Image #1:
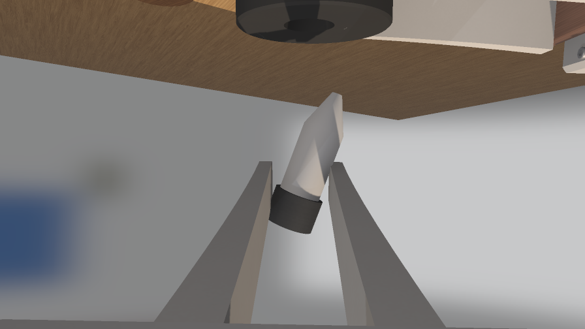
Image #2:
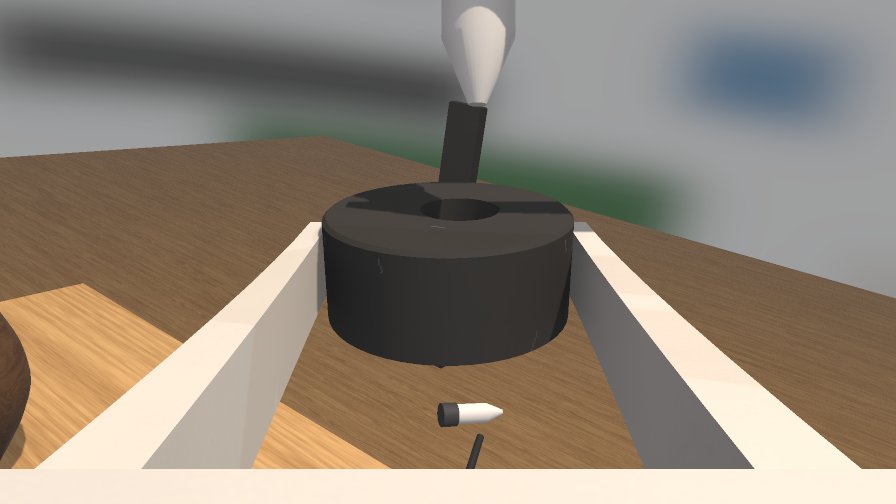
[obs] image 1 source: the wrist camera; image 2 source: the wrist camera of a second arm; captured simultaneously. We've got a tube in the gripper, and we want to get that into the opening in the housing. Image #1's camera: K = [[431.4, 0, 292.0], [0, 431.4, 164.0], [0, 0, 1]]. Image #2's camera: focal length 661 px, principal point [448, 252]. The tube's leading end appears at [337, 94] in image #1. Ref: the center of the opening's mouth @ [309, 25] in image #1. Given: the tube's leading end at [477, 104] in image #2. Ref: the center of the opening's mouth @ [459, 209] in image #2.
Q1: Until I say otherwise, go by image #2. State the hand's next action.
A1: Tilt the tube's back end 20° nearer to the camera, pivoting on its tip. Move the tube 4 mm to the left and 11 mm further from the camera. Then guide it straight in.
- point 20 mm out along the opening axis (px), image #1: [308, 77]
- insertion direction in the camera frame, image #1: [0.00, -1.00, -0.06]
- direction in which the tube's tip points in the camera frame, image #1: [0.35, -0.93, -0.07]
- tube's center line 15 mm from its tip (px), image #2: [478, 35]
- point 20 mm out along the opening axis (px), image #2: [459, 127]
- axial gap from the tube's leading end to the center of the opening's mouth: 27 mm
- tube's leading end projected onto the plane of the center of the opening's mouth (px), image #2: [476, 222]
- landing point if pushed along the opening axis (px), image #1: [337, 22]
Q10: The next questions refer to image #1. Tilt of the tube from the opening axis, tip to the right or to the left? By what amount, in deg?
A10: right, 20°
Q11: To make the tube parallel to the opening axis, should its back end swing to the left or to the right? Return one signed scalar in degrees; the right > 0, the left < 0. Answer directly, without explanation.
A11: +20
